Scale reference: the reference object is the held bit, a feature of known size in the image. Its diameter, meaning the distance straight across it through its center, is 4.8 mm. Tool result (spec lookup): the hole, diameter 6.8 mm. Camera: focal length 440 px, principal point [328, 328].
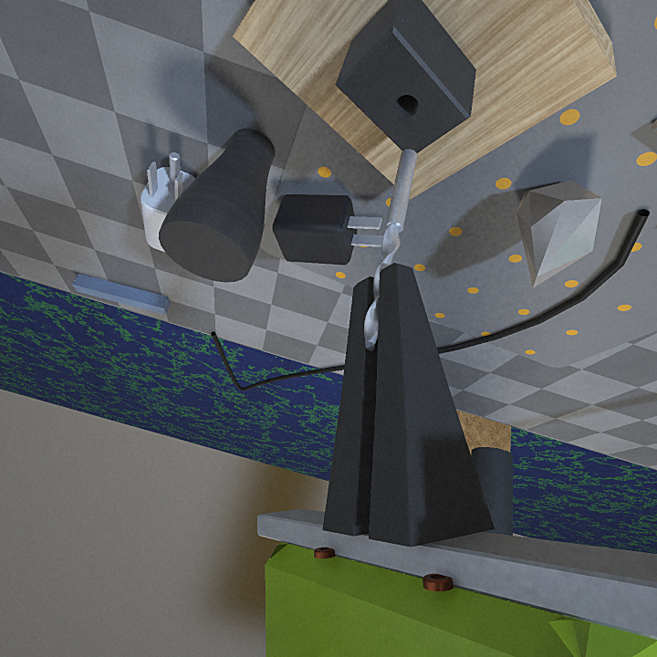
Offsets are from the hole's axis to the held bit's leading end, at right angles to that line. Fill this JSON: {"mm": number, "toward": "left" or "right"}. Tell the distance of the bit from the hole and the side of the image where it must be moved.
{"mm": 3.7, "toward": "left"}

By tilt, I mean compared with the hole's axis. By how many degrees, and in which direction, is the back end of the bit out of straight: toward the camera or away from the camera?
2°, away from the camera

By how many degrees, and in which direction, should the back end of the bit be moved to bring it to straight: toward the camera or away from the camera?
2°, toward the camera

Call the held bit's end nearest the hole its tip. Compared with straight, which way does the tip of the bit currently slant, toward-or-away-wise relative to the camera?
Toward the camera

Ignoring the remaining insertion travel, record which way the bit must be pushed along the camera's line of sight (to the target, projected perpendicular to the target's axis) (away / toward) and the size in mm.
Toward, 8.8 mm

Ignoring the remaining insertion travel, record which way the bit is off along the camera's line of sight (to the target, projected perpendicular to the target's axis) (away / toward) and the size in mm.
Away, 8.8 mm
